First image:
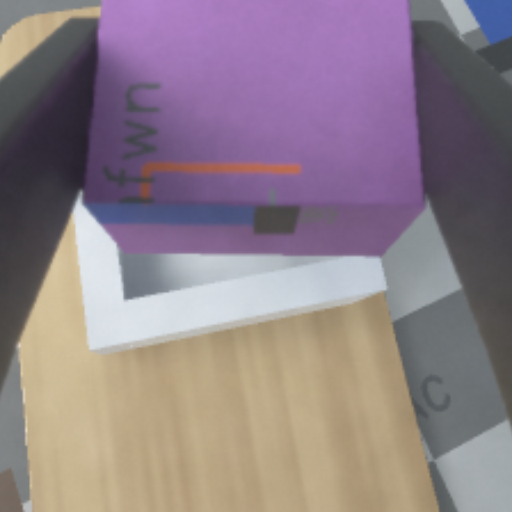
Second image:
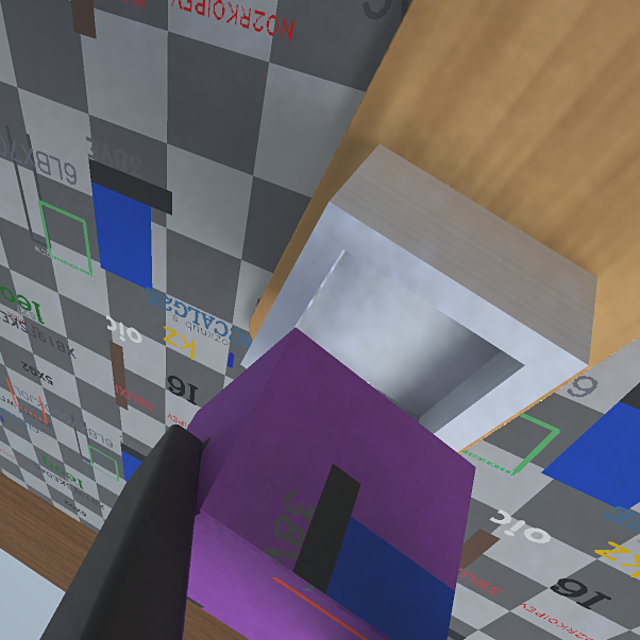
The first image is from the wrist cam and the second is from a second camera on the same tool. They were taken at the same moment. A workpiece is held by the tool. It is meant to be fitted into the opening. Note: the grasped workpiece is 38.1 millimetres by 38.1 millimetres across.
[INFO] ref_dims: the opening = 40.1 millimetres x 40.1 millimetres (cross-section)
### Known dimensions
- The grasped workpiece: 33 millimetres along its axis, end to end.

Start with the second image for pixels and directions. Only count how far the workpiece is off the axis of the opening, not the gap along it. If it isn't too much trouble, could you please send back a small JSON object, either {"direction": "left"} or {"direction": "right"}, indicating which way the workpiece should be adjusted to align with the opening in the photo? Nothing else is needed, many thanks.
{"direction": "right"}
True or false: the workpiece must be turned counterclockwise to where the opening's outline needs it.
True
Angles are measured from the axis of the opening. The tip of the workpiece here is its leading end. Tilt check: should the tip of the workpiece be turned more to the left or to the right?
right
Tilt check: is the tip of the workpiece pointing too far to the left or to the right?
left
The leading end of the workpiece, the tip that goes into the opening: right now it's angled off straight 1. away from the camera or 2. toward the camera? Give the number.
2
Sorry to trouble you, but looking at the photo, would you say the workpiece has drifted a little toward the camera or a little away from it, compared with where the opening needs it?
toward
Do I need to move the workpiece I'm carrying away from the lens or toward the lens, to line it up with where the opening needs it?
I need to move it away from the lens.
